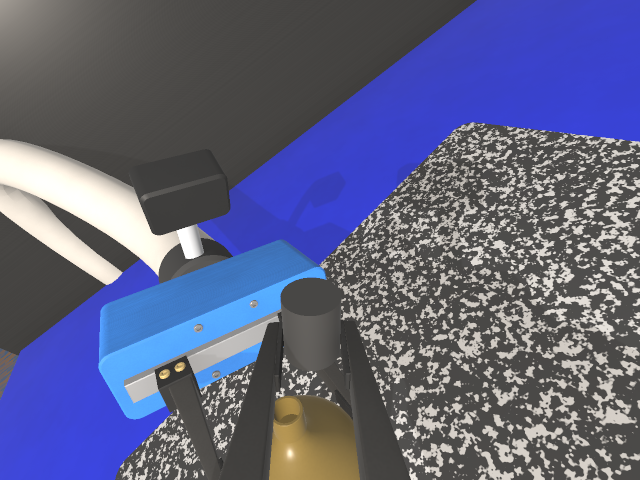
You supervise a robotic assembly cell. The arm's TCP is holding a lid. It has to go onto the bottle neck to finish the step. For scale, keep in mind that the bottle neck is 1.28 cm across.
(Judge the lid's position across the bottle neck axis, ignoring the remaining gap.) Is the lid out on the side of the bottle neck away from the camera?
Yes
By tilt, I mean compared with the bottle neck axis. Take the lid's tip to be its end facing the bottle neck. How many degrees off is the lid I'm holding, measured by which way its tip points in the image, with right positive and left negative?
-6°
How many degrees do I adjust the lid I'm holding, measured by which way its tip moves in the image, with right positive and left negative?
6°
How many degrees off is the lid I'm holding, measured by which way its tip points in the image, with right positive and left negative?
-6°
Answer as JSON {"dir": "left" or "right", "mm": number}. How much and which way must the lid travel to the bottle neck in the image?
{"dir": "left", "mm": 13.4}
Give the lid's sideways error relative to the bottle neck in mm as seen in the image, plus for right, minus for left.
+13.4 mm
